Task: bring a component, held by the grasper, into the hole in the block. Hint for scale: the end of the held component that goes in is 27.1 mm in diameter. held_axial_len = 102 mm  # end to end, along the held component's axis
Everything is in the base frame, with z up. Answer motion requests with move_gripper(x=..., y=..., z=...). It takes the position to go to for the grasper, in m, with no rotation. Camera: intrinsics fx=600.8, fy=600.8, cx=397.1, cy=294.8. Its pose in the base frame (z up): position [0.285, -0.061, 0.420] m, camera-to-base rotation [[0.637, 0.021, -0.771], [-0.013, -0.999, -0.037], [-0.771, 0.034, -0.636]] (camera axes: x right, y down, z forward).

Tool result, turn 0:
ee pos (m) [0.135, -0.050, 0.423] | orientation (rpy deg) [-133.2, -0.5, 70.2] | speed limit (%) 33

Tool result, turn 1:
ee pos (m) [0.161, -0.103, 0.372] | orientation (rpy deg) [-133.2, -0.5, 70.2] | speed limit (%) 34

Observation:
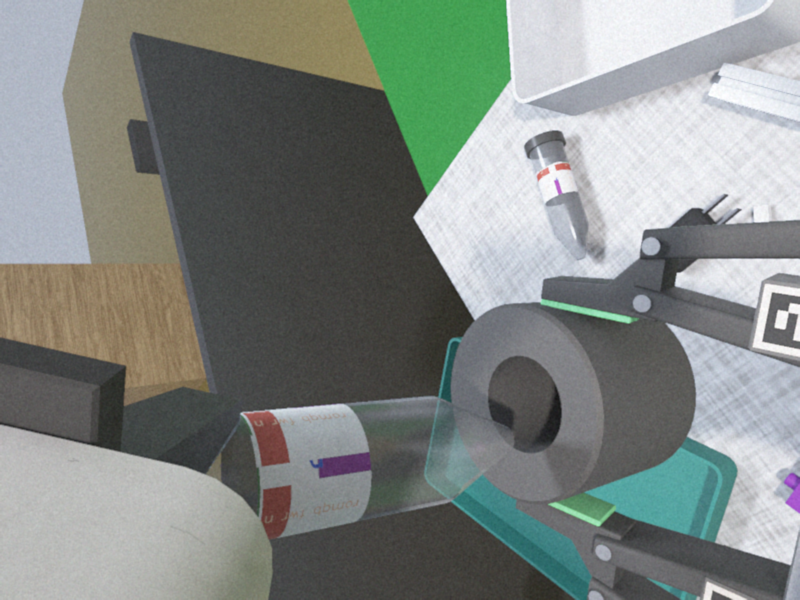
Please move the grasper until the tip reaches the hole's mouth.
move_gripper(x=0.158, y=-0.095, z=0.361)
